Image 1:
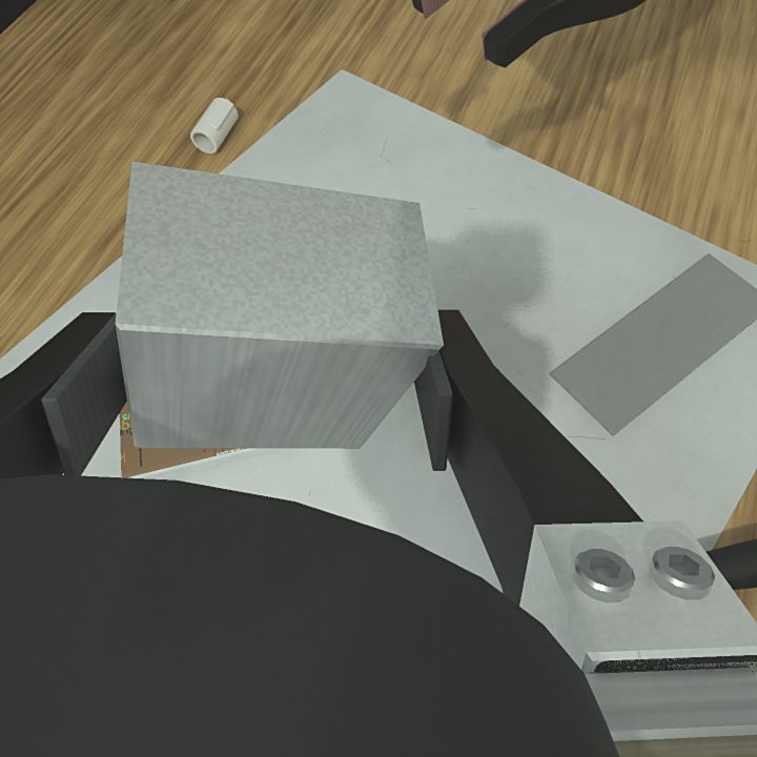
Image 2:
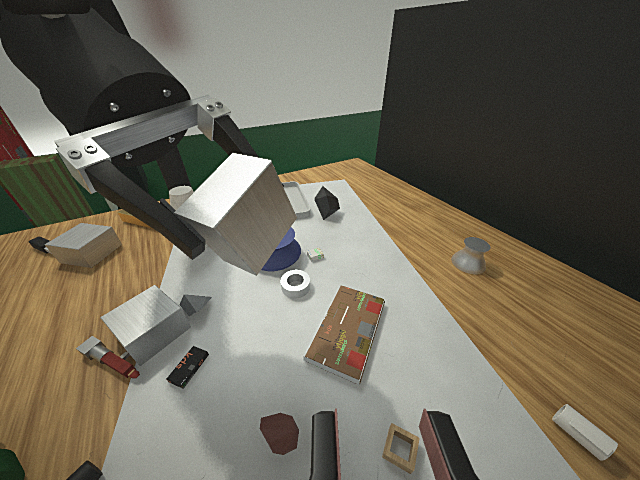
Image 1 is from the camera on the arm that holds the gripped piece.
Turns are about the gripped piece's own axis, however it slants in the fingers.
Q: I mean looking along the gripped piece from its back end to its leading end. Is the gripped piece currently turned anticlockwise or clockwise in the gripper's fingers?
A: clockwise
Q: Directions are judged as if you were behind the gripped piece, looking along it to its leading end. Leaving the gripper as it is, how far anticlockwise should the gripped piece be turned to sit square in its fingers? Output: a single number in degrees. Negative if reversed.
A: 15
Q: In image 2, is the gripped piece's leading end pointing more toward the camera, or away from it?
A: toward
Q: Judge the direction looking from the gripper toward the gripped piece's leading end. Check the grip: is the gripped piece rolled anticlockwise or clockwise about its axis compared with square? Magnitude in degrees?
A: clockwise, 15 deg
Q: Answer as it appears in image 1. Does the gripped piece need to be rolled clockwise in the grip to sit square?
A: no
